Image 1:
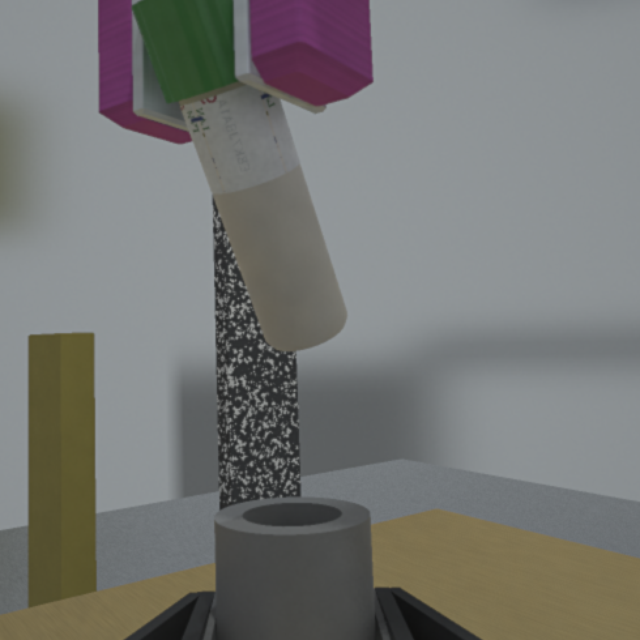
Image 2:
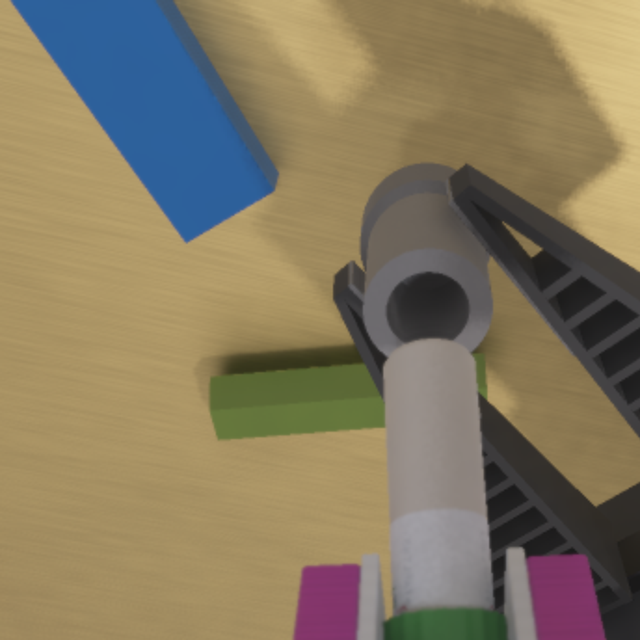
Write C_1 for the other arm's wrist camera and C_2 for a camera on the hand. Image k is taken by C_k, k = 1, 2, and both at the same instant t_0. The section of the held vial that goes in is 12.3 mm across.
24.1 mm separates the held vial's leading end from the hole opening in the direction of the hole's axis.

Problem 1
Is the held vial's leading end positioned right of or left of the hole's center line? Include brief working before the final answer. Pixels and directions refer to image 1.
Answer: Tip at [308, 331], hole at [292, 513]
Gap along the axis ≈ 24.1 mm
Pushed straight in, it lands at [314, 505]
Its miss has a component of 22.7 px right
Scale that way ≈ 7.37 px/mm
Offset = 22.7 / 7.37 = 3.1 mm
Final answer: Right
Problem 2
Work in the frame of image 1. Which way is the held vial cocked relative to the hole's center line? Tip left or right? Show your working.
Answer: Tip at [308, 331]
30 mm back along its center line: [239, 129]
If it were straight, that would be at [300, 126]
The difference has a component of 58.8 px left
At about 7.23 px/mm, that's 58.8 / 7.23 = 8.1 mm
Its back end leans asin(8.1 / 30) = 16° that way, so its tip points right
Final answer: Right
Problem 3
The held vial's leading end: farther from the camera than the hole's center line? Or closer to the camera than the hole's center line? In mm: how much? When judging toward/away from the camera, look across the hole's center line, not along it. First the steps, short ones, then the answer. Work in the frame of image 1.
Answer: Image 1: tip at [308, 331], hole at [292, 513]
Image 2: tip at [428, 360], hole at [427, 311]
Let g be the gap along the axis, d the offset away from image 1's camera, and s the offset to the right in image 1
s ≈ 3.1 mm
In image 1 it looks 24.5 mm out along the axis: 0.97 g + 0.23 d = 24.5
In image 2 it looks 6.4 mm out along the axis: 0.46 g - 0.72 d - 0.52 s = 6.4
Solving: g = 24.2 mm, d = 4.4 mm
Final answer: 4.4 mm farther
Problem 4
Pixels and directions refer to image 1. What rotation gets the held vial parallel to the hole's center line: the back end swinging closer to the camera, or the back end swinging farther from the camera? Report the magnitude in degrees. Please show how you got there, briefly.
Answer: If it were straight, the held vial would be seen about 91° from end-on
It's seen about 66° from end-on
Its back end leans 91 - 66 = 25° closer to the camera, so its tip points farther from the camera
Final answer: 25 degrees farther
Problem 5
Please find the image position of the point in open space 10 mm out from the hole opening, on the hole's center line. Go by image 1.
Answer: [289, 437]
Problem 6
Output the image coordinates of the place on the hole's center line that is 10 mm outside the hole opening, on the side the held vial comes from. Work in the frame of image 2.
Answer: [428, 343]
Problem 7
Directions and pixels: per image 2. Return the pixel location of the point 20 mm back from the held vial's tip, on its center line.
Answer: [436, 499]
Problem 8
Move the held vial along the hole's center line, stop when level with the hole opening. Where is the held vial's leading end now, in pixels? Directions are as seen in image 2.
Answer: [426, 279]
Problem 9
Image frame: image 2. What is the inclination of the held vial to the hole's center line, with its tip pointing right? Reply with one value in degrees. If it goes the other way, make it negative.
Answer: -1
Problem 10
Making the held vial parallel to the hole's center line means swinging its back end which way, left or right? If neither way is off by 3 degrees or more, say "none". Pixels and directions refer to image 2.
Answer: none
